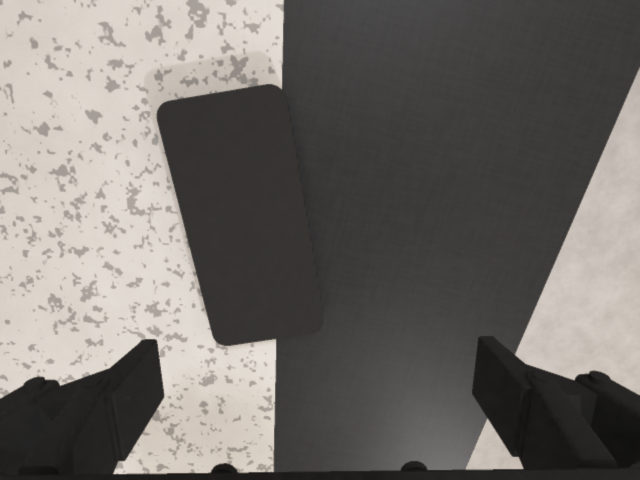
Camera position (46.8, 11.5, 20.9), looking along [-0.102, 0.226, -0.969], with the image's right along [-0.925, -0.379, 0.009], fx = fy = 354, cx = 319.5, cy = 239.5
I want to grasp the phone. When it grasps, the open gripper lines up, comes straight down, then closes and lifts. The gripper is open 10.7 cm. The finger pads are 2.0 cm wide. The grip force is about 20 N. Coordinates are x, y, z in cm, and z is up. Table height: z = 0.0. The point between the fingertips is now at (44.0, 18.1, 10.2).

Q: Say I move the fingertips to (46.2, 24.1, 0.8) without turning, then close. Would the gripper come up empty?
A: Yes

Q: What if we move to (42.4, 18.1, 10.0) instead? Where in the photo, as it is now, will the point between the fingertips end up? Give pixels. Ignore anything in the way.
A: (361, 378)

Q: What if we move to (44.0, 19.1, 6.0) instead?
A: (309, 330)

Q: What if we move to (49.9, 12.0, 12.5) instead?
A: (177, 119)

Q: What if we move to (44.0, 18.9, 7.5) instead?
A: (310, 344)
